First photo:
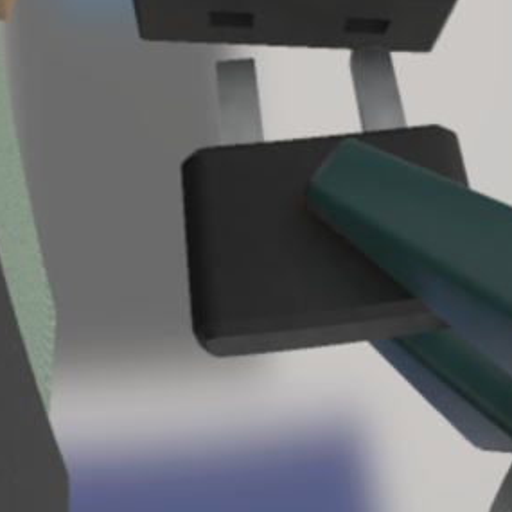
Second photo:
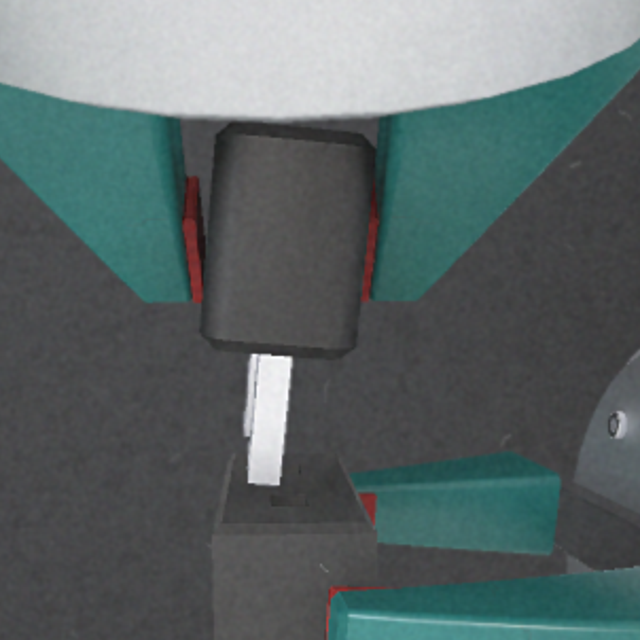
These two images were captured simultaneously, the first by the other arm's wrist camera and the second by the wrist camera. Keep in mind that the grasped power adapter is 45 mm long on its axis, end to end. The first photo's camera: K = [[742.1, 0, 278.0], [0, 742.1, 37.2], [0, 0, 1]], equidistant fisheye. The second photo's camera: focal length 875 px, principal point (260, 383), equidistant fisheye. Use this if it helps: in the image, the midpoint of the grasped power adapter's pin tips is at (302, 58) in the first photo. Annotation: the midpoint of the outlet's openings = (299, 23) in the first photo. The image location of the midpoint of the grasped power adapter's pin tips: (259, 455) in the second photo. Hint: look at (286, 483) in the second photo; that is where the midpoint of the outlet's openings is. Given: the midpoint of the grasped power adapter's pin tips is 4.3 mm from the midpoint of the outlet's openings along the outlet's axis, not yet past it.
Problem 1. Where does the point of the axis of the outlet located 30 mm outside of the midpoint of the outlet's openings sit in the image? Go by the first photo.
(298, 203)
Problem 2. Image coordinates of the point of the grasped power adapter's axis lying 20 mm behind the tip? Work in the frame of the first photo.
(319, 170)
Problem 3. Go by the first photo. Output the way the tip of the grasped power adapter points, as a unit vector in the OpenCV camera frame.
[-0.11, -0.83, 0.55]
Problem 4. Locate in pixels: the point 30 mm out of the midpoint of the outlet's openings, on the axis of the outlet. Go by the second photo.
(285, 276)
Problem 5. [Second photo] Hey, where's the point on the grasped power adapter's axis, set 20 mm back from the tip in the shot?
(271, 318)
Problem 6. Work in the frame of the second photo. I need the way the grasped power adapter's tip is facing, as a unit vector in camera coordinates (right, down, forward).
[-0.09, 0.97, 0.21]
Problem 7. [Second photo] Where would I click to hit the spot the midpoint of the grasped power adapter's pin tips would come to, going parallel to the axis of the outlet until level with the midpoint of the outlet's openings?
(259, 484)
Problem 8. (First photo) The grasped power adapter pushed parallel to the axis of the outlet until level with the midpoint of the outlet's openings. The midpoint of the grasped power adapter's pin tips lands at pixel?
(302, 35)
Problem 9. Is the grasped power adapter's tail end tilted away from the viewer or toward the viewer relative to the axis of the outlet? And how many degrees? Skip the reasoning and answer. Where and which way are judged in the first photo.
toward, 4.7 deg
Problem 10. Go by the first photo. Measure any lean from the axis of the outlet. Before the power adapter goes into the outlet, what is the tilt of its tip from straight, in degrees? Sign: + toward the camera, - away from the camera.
-4.7°
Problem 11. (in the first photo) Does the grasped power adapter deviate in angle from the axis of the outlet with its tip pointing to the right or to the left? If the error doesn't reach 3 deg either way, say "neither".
left
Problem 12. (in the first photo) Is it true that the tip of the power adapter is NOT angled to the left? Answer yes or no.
no
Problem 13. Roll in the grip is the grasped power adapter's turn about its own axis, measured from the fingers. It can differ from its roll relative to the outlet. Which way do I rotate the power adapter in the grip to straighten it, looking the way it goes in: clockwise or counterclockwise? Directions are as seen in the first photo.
clockwise
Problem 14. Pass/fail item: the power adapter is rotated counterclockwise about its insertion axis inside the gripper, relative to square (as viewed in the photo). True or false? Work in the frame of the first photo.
True
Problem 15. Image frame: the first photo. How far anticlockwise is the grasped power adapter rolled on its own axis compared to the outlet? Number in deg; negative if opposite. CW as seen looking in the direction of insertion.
2.6
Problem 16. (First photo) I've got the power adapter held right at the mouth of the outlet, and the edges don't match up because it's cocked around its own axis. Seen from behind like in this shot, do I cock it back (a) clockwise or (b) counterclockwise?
a
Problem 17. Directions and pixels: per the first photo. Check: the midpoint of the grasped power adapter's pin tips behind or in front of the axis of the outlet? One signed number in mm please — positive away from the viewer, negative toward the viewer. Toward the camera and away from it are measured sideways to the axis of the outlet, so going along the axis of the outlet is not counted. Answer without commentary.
4
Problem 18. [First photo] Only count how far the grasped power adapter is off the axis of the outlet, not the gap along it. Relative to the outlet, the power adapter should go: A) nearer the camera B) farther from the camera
A
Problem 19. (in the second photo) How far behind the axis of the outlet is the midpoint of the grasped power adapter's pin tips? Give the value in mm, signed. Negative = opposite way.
-1
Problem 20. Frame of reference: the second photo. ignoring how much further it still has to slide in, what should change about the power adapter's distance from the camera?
make it farther
